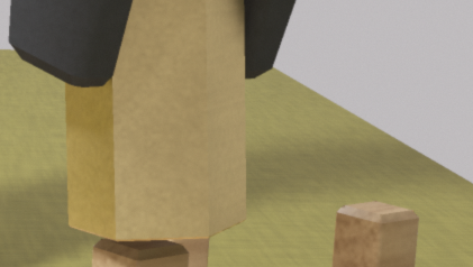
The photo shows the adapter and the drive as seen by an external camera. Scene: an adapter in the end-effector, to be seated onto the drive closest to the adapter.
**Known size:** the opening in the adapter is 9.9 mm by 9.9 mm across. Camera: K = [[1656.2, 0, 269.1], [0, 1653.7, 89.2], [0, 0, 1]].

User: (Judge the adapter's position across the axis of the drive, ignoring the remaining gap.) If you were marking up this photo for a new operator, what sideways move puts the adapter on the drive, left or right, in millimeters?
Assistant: Left, 2 mm

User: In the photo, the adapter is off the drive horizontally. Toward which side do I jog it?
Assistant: The left side

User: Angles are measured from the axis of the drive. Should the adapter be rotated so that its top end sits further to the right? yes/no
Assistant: yes

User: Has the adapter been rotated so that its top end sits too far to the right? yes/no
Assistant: no

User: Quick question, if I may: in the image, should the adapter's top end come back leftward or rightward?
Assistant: It should come back 5° rightward.
